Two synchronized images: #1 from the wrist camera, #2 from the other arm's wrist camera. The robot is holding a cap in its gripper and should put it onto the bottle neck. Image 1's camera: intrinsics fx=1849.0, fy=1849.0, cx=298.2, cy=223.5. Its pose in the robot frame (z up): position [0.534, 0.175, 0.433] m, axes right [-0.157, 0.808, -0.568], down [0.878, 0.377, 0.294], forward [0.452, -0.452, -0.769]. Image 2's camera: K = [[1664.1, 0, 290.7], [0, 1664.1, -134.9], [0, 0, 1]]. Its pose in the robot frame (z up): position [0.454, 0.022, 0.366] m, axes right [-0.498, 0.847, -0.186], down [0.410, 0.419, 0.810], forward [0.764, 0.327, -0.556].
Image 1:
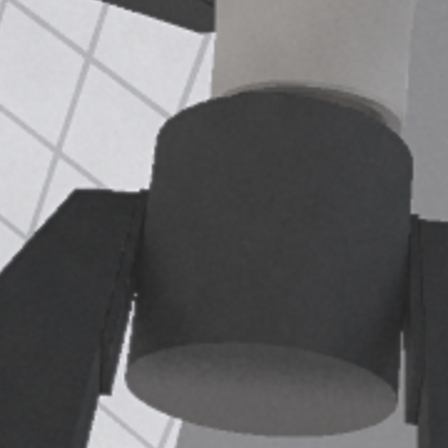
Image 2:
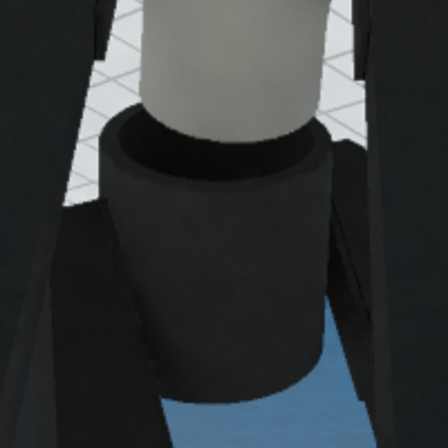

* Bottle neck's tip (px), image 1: (306, 122)
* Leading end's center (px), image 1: (284, 154)
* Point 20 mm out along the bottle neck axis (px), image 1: (293, 312)
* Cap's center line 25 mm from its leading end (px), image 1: (261, 389)
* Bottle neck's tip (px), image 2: (229, 96)
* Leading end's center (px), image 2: (216, 136)
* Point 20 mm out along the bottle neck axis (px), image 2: (218, 247)
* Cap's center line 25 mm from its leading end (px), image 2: (211, 336)
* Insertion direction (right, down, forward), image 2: [0.08, -0.92, -0.37]
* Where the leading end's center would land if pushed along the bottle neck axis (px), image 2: (218, 104)
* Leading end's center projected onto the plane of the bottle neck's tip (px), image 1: (287, 117)

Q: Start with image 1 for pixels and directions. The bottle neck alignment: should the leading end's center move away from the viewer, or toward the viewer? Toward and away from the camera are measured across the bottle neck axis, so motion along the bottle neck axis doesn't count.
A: Away

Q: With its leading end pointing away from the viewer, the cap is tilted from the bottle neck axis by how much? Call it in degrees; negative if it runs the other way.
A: +7

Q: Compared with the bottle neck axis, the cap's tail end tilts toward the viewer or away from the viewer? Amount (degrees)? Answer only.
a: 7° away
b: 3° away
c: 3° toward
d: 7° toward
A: d

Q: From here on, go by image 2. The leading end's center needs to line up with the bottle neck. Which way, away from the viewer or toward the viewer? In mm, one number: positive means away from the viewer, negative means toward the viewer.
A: +2

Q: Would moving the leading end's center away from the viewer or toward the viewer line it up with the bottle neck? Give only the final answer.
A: Away
